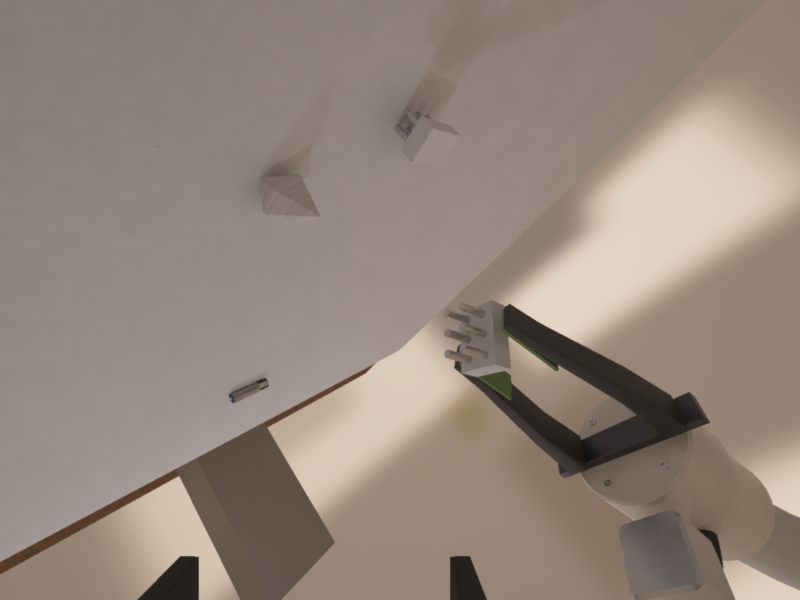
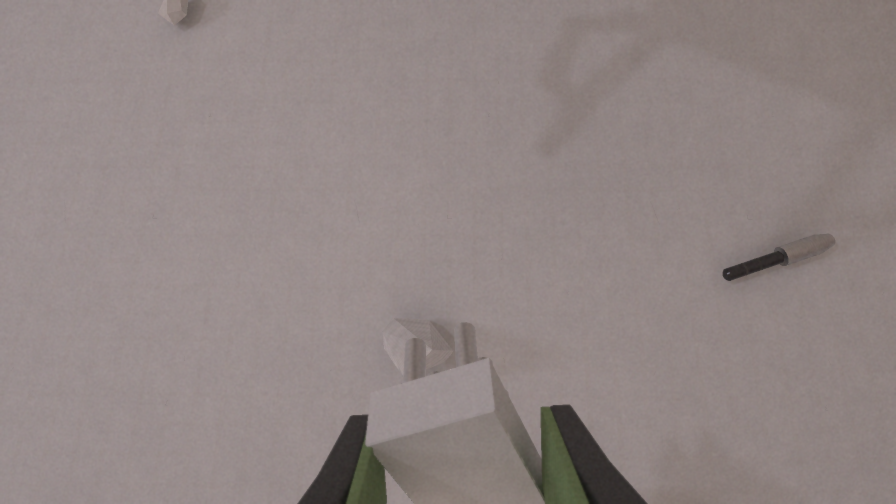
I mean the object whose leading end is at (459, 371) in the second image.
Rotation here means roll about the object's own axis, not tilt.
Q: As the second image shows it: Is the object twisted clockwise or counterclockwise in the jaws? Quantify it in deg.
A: 19° counterclockwise
